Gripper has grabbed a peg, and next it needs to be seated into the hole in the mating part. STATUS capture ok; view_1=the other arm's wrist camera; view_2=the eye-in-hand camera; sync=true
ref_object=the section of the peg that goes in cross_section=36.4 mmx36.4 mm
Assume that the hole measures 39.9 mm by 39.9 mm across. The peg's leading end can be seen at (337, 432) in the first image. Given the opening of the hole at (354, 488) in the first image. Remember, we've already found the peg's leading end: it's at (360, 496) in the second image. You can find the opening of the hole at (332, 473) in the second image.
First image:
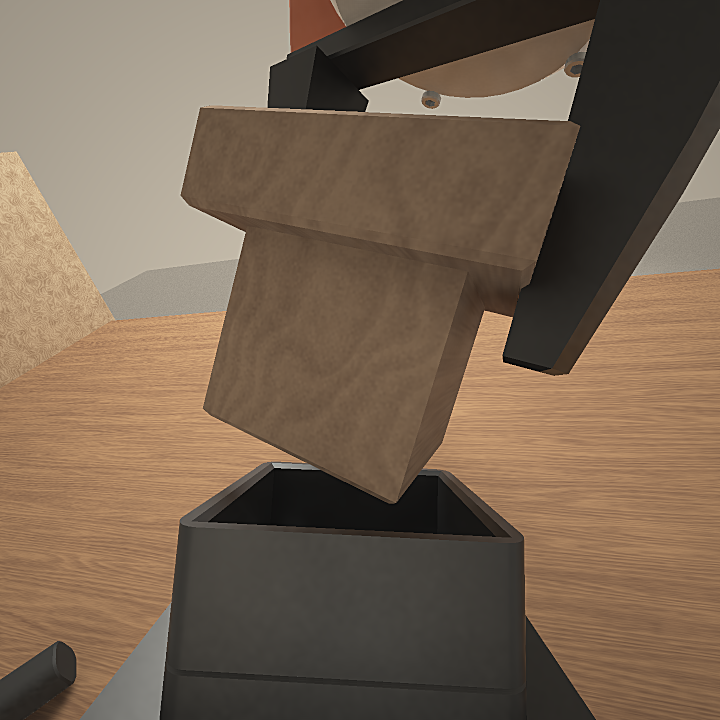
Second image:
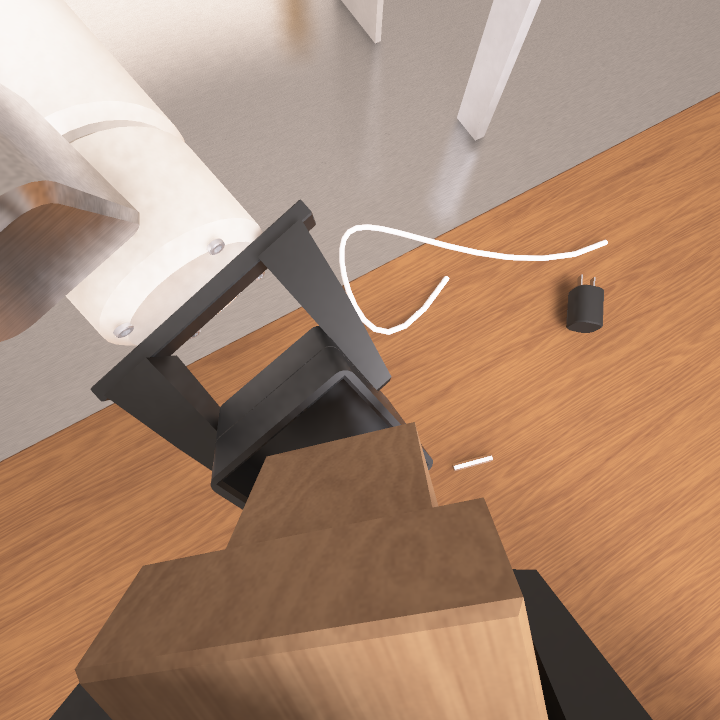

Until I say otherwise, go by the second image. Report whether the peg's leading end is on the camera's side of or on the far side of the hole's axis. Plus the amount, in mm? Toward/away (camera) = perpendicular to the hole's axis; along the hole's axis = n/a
Far side, 2 mm
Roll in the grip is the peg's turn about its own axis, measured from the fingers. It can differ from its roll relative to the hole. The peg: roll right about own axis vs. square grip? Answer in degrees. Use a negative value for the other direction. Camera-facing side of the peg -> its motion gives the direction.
-17
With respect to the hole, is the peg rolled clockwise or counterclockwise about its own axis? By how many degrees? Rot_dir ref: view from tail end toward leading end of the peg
Clockwise, 21°
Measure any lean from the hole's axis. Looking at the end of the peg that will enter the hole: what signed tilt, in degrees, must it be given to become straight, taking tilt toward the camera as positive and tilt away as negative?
7°
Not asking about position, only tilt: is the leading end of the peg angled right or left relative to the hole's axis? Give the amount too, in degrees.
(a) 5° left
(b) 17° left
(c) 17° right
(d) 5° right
c
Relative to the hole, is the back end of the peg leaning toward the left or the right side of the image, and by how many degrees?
Toward the left side, 17 degrees
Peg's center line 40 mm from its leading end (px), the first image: (393, 236)
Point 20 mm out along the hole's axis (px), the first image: (358, 382)
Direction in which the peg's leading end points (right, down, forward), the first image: [-0.27, 0.96, 0.10]
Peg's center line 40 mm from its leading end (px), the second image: (352, 694)
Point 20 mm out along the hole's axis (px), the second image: (352, 533)
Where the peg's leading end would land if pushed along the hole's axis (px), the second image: (350, 470)
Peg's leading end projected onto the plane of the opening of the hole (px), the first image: (335, 483)
